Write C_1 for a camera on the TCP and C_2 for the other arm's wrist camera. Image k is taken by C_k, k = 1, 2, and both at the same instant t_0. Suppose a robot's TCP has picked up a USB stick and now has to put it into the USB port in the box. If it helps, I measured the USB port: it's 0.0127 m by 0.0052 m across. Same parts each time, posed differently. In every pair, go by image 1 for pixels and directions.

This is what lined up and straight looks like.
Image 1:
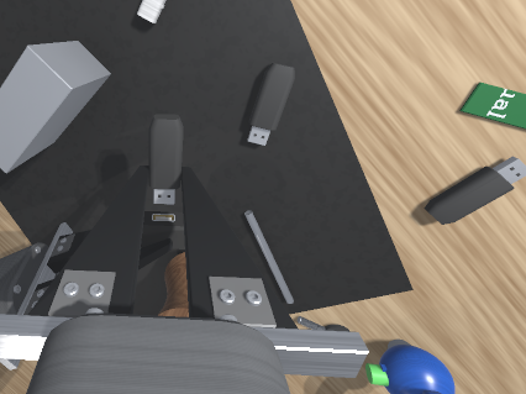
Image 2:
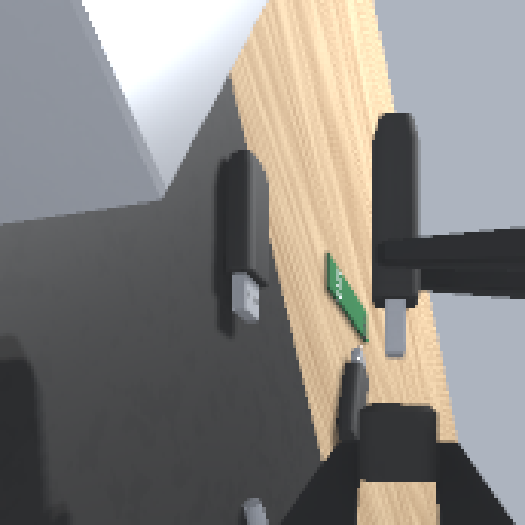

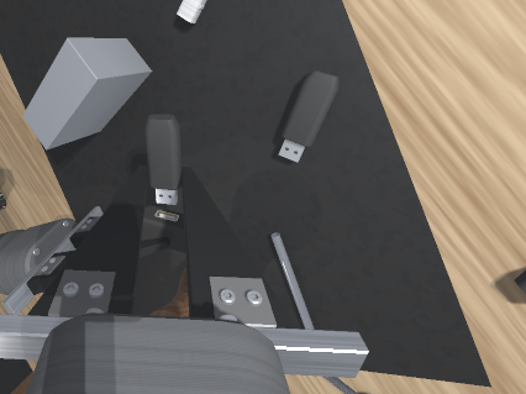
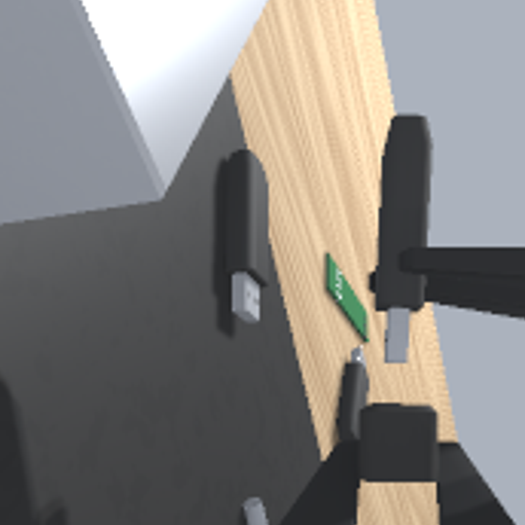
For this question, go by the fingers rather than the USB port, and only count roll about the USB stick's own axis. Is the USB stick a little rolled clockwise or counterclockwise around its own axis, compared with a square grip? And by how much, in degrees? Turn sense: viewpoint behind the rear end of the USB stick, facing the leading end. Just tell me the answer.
14.4° clockwise
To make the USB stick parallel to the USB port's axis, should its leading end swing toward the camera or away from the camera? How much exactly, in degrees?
1.2° toward
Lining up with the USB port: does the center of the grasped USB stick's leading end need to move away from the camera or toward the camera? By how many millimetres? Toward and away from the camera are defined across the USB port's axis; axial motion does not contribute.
0 mm
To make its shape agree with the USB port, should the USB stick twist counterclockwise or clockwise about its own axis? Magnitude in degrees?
4.9° clockwise
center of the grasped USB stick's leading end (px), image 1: [167, 202]
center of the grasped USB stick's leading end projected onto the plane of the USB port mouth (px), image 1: [166, 215]

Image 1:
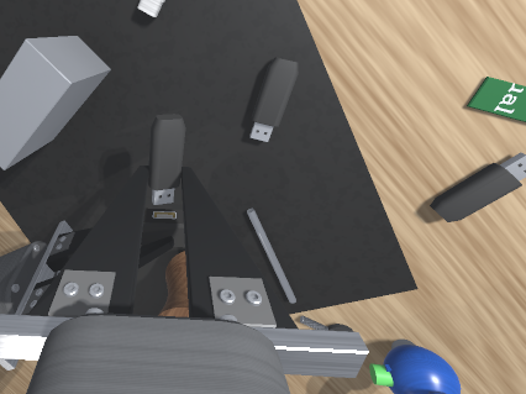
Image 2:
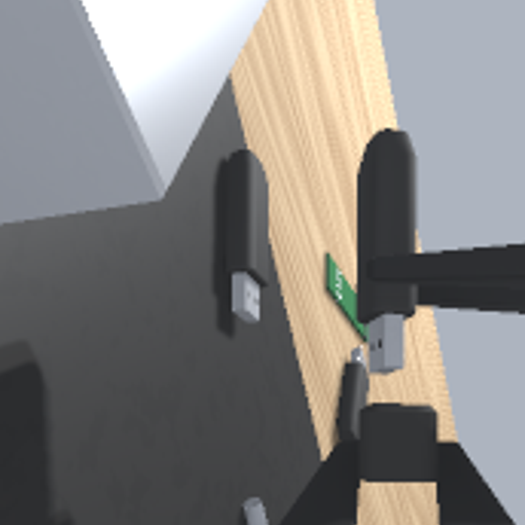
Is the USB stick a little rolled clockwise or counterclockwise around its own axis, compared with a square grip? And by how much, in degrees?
20.2° counterclockwise
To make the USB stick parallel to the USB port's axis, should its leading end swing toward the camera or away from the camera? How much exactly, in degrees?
0.1° away
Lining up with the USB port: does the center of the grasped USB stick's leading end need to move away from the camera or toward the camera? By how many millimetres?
2 mm toward
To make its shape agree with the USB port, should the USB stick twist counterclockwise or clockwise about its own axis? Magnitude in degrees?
20.2° clockwise
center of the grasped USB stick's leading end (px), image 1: [162, 202]
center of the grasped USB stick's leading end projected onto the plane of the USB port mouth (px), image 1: [162, 212]
